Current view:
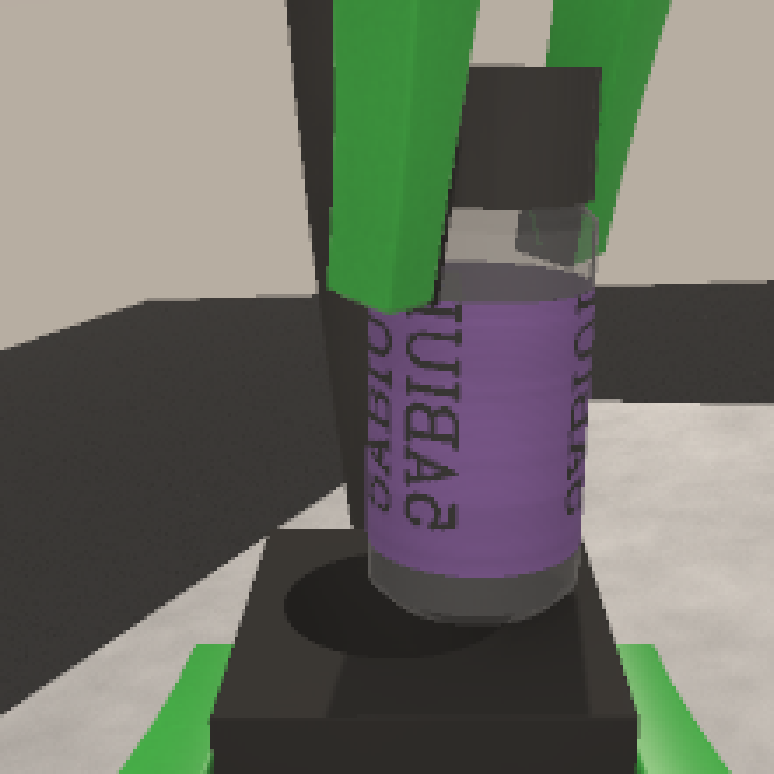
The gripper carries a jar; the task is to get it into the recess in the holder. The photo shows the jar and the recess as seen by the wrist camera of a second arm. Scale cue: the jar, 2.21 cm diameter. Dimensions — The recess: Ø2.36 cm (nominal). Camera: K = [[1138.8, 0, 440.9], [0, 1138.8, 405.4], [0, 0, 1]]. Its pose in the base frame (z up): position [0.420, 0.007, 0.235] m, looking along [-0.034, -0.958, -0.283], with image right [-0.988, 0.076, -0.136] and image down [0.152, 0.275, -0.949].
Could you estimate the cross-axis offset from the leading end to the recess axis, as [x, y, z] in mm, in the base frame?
[7.8, 2.2, 1.0]
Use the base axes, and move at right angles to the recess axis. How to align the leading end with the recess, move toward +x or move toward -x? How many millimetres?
+x, 7.8 mm
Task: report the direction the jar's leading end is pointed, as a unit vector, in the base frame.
[0.16, -0.01, -0.99]
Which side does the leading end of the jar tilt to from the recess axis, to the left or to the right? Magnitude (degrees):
left, 1°
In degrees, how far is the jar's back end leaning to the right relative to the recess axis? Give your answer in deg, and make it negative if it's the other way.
1
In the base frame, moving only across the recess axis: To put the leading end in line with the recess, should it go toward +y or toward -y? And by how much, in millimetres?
+y, 2.2 mm
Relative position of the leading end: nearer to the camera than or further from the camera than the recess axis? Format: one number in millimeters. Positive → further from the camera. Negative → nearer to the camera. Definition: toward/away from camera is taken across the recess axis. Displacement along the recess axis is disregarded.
2.7
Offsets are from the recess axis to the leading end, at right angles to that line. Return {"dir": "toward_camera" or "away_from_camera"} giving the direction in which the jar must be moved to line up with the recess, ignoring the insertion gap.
{"dir": "toward_camera"}
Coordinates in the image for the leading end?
(471, 585)
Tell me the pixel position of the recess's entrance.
(398, 600)
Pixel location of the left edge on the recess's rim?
(284, 599)
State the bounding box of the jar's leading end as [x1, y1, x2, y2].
[386, 550, 557, 625]
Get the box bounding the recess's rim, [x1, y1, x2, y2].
[283, 552, 511, 658]
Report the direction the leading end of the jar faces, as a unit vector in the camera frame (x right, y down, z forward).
[-0.02, 0.96, 0.29]
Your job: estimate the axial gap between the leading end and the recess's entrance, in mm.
0.4 mm
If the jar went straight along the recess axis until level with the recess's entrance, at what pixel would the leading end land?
(471, 588)
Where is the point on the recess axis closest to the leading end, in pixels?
(398, 597)
